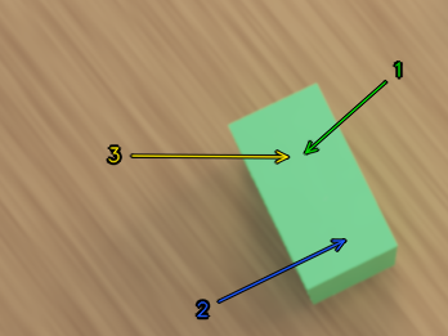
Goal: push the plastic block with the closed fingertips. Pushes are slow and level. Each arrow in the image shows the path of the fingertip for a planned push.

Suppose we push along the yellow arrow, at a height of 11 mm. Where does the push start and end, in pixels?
From (132, 155) to (287, 156)

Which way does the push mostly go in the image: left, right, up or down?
right

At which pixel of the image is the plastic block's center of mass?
(315, 197)

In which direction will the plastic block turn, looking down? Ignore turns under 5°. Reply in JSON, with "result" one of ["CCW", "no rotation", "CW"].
{"result": "CW"}
